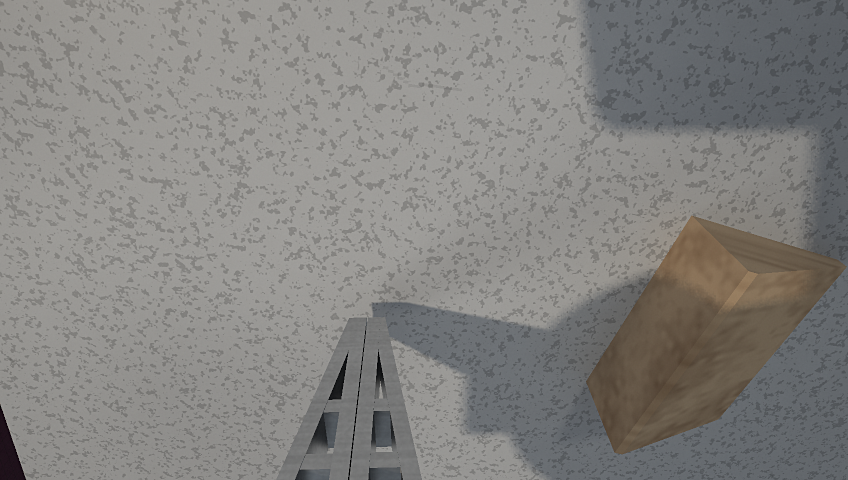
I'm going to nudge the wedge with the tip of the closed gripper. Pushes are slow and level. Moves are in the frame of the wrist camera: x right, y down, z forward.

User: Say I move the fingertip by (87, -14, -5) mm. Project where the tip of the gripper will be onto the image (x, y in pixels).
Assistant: (781, 269)

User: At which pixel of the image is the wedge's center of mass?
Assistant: (701, 341)

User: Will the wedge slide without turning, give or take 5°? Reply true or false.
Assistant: false

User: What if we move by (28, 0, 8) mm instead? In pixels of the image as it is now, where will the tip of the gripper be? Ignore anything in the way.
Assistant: (493, 325)

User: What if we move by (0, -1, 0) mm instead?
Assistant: (368, 324)
